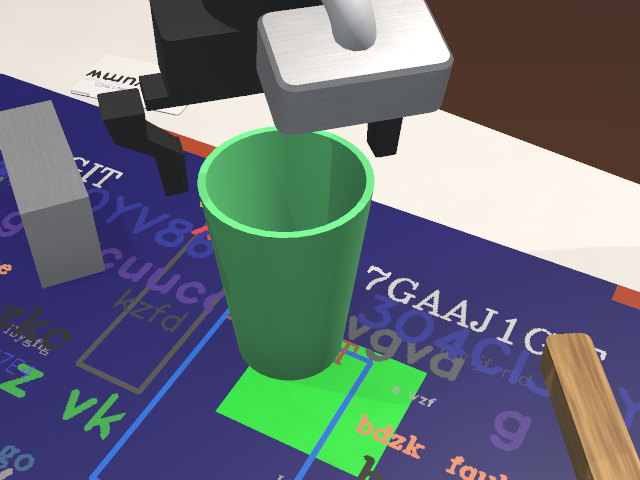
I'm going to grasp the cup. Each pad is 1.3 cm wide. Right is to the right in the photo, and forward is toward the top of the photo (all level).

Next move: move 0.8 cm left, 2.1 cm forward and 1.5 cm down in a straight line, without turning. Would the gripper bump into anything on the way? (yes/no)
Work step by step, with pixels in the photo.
Path of the gripper's tip: [280, 166] to [266, 164]
Height above the table: 10.8 cm to 9.3 cm
Nothing is in the way.
Answer: no
